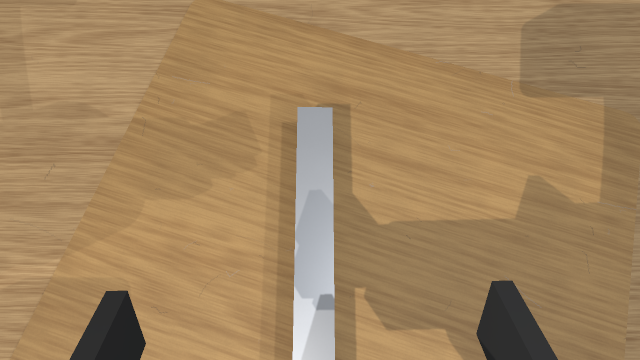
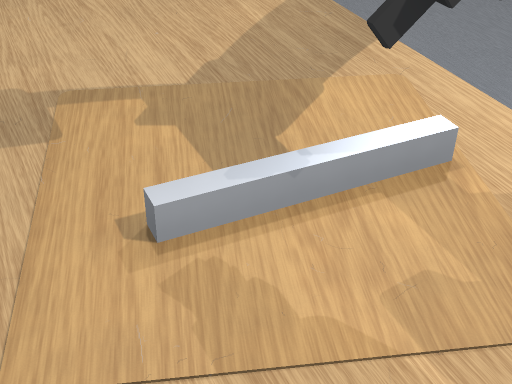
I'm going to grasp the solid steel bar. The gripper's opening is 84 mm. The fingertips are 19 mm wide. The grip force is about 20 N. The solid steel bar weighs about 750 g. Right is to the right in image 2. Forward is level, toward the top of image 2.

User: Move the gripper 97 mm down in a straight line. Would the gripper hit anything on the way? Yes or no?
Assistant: No
